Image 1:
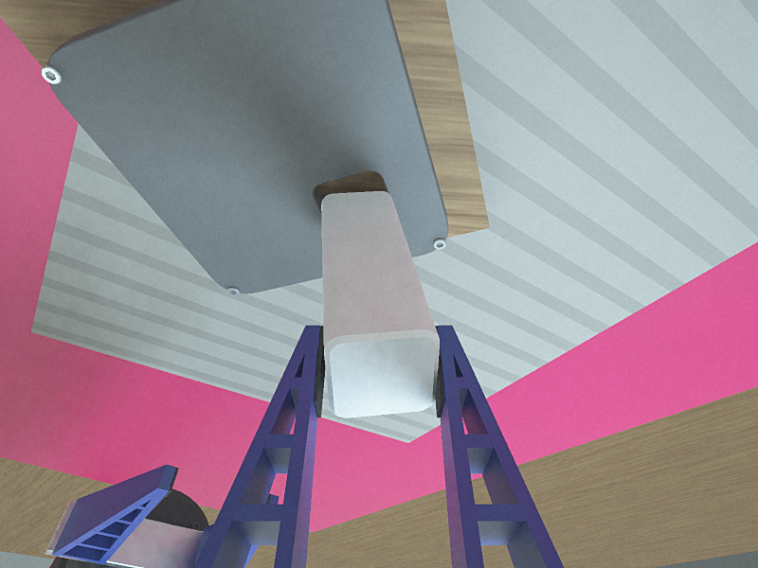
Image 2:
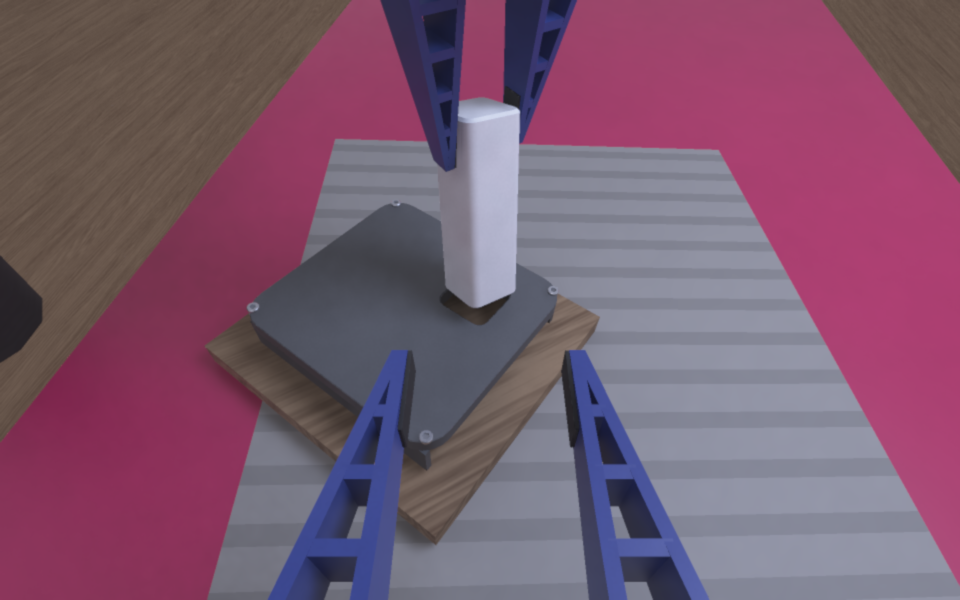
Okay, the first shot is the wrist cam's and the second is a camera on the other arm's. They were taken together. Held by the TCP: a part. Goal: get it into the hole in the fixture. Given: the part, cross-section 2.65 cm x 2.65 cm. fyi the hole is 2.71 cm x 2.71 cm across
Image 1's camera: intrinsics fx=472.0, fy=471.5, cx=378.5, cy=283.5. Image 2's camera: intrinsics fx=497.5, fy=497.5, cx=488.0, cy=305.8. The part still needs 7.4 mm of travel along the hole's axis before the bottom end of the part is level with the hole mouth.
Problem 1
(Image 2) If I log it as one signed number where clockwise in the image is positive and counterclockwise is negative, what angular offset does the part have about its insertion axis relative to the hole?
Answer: 17.8°
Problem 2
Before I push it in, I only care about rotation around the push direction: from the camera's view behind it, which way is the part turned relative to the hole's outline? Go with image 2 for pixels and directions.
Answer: Clockwise
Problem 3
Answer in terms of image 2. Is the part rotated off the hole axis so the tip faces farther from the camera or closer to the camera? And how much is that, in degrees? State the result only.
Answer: 15.5° closer
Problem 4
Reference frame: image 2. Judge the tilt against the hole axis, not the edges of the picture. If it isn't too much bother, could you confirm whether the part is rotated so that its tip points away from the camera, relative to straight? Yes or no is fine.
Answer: No
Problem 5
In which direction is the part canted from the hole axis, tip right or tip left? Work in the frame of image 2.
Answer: Right
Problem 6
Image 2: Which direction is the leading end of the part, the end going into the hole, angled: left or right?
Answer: right
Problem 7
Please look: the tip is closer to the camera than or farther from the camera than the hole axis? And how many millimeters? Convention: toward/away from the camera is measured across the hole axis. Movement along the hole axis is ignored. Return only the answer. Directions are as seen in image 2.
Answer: 1 mm closer
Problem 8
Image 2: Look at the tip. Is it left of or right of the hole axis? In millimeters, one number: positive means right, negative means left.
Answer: 2
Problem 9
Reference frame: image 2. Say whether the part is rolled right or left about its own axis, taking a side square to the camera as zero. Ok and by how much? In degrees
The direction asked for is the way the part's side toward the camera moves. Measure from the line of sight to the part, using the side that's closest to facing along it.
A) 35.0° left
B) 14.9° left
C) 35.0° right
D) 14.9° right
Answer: C
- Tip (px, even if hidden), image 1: (357, 223)
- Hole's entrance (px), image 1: (355, 206)
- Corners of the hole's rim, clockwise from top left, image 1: (309, 187), (378, 169), (398, 223), (336, 238)
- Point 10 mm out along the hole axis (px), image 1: (355, 223)
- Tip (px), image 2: (480, 289)
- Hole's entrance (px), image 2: (475, 296)
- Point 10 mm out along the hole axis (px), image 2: (476, 283)
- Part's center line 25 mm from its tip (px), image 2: (479, 243)
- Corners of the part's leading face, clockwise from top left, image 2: (445, 286), (485, 270), (515, 291), (474, 309)
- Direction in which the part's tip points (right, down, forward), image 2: [0.01, 0.81, 0.58]
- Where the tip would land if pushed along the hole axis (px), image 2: (479, 299)
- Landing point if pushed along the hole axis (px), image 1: (358, 211)
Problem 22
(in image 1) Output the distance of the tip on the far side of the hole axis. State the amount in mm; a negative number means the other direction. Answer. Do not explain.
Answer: 2
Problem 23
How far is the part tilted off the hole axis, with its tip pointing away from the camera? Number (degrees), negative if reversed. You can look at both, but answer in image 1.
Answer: 15.2
